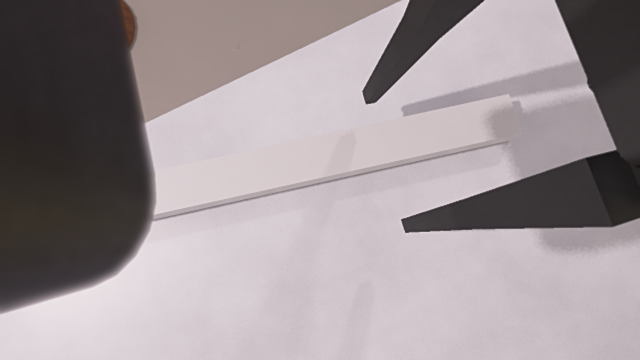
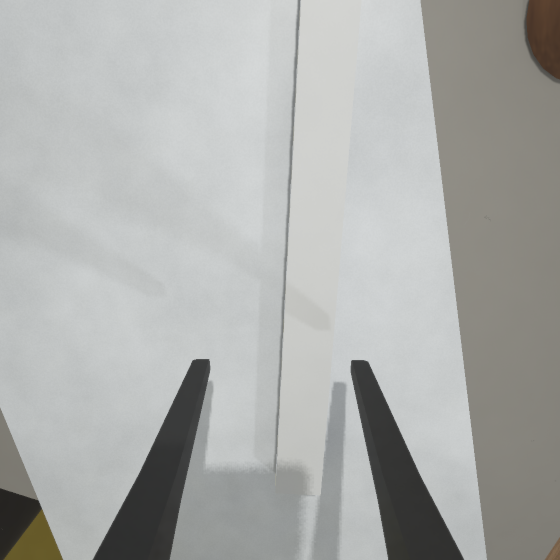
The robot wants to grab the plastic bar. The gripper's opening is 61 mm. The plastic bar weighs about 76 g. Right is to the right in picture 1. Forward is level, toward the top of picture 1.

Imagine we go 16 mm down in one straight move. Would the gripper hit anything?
No
